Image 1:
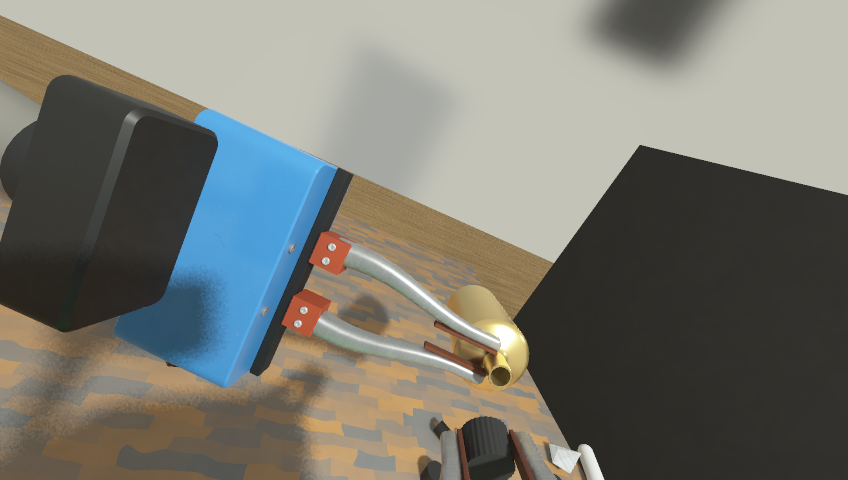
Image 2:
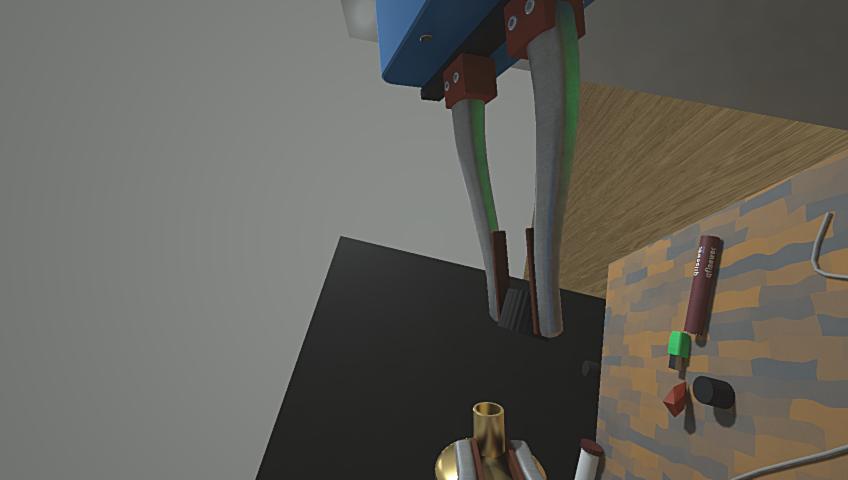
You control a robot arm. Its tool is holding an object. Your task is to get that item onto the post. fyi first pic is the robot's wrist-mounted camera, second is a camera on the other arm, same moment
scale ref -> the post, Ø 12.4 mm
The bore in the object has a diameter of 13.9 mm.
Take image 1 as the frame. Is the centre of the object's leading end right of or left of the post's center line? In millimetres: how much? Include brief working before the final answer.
Leading end at (483, 431), post at (500, 376)
Gap along the axis ≈ 32.7 mm
Pushed straight on, it lands at (473, 388)
Its miss has a component of 29.7 px left
Scale that way ≈ 1.96 px/mm
Offset = 29.7 / 1.96 = 15.2 mm
Answer: left, 15.2 mm

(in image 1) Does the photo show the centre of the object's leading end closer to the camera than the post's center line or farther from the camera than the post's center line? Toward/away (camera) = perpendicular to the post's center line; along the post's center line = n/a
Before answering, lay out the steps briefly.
Image 1: leading end at (483, 431), post at (500, 376)
Image 2: leading end at (522, 333), post at (488, 408)
Let g be the gap along the axis, d the offset away from image 1's camera, and s the offset to the right in image 1
s ≈ -15.1 mm
In image 1 it looks 16.8 mm out along the axis: 0.5 g + 0.86 d + 0.07 s = 16.8
In image 2 it looks 26.5 mm out along the axis: 0.91 g + 0.34 d + 0.25 s = 26.5
Solving: g = 32.6 mm, d = 1.8 mm
Answer: farther

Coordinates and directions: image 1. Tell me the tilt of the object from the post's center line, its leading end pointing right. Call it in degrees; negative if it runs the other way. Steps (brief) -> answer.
Leading end at (483, 431)
10 mm back along its center line: (487, 456)
If it were straight, that would be at (488, 449)
The difference has a component of 2.8 px left
At about 2.6 px/mm, that's 2.8 / 2.6 = 1.1 mm
Its rear end leans asin(1.1 / 10) = 6° that way, so its leading end points right
Answer: +6

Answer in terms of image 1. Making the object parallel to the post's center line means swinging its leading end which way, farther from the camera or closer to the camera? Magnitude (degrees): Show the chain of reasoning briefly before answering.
Leading end at (483, 431)
10 mm back along its center line: (487, 456)
If it were straight, that would be at (488, 449)
The difference has a component of 8.1 px farther from the camera
At about 2.44 px/mm, that's 8.1 / 2.44 = 3.3 mm
Its rear end leans asin(3.3 / 10) = 19° that way, so its leading end points closer to the camera
Answer: farther, 19 degrees

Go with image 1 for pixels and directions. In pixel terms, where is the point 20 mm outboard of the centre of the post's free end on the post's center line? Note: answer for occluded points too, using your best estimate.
(509, 399)

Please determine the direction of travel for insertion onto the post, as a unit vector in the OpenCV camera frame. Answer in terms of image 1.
[0.01, -0.10, 1.00]

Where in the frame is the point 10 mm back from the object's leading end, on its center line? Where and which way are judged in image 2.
(529, 308)

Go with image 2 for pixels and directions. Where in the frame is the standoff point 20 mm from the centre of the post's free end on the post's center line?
(487, 359)

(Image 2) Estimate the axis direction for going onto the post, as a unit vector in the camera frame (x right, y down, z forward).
[0.01, 1.00, -0.03]

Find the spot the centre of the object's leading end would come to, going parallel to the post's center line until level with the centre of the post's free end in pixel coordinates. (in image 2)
(524, 420)

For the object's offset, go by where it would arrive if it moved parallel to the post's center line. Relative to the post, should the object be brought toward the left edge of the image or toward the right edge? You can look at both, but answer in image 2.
It should be brought toward the left edge.
